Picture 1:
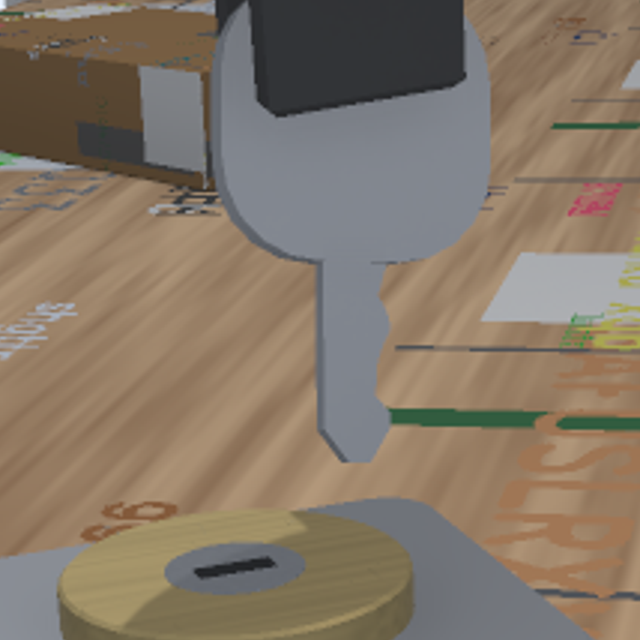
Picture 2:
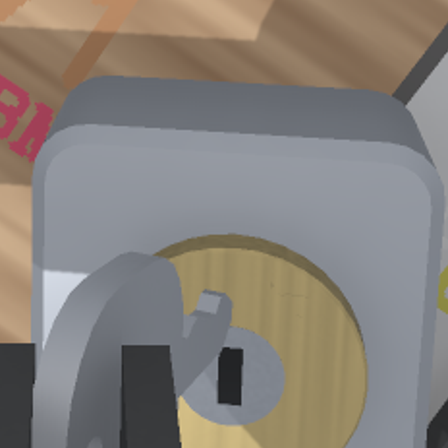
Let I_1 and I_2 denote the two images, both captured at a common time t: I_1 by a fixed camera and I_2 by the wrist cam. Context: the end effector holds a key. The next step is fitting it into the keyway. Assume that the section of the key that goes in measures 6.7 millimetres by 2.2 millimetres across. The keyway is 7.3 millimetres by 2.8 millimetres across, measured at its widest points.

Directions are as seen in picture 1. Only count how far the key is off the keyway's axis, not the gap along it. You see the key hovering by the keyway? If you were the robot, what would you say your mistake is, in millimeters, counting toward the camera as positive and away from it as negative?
-4.9 mm
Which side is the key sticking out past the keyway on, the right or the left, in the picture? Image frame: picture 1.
right
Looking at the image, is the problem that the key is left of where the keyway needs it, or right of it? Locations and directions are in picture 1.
It's right of it.
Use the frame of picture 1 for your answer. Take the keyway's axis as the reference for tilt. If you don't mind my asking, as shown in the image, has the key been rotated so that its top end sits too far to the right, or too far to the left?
Its top end sits 2° too far to the right.
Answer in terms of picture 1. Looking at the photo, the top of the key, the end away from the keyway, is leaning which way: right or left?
right
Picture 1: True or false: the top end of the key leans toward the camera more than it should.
False
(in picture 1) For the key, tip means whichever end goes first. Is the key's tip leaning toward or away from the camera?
It's leaning toward the camera.
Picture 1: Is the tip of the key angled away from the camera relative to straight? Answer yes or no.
no
